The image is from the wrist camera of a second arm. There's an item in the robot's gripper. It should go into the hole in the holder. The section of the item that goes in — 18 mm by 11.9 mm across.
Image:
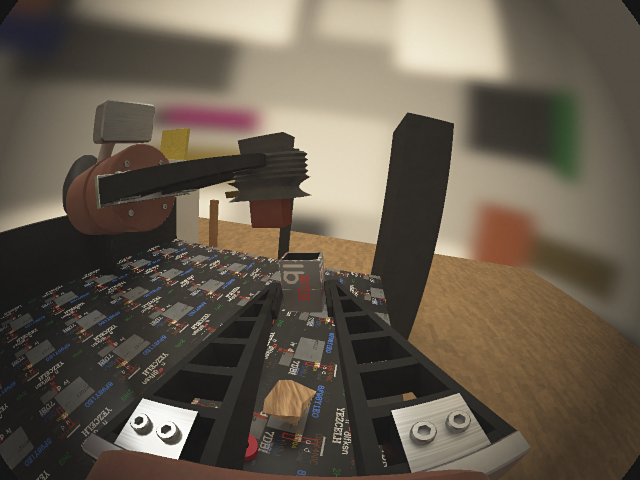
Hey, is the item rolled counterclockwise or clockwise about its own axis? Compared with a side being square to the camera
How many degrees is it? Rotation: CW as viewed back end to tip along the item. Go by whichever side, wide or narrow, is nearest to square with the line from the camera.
clockwise, 27 deg
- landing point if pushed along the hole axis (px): [275, 256]
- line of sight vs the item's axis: 81 deg
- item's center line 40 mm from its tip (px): [266, 149]
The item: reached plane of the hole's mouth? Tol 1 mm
no
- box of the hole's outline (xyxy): [281, 252, 320, 260]
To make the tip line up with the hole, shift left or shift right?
right
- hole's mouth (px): [301, 256]
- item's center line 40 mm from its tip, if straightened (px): [266, 149]
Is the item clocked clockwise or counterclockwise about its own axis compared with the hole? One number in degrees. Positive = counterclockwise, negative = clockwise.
-8
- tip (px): [272, 225]
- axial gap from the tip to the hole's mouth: 17 mm
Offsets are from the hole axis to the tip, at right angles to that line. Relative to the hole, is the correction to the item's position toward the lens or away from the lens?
Toward the lens
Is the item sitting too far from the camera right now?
Yes
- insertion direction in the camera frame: [0.05, 0.97, 0.23]
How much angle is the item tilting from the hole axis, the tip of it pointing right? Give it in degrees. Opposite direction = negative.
0
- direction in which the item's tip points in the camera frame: [0.05, 0.97, 0.23]
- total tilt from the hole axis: 0 deg
